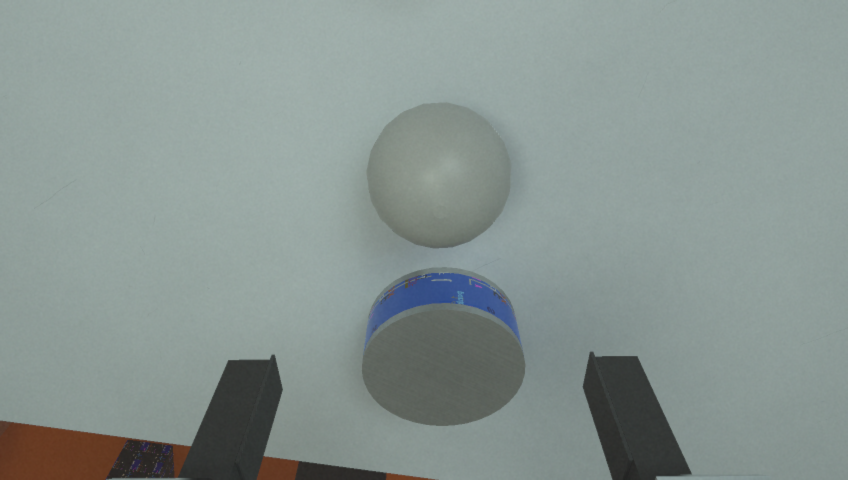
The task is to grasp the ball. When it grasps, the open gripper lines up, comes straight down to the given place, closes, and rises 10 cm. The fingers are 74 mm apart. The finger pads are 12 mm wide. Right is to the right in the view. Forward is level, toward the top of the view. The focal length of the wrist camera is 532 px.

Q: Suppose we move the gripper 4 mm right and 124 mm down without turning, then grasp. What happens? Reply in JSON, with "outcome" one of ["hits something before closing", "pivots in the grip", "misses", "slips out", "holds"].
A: {"outcome": "holds"}

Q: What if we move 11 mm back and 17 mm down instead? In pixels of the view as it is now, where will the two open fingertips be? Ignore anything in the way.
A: (299, 354) and (563, 351)

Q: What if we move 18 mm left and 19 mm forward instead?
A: (188, 312) and (520, 308)
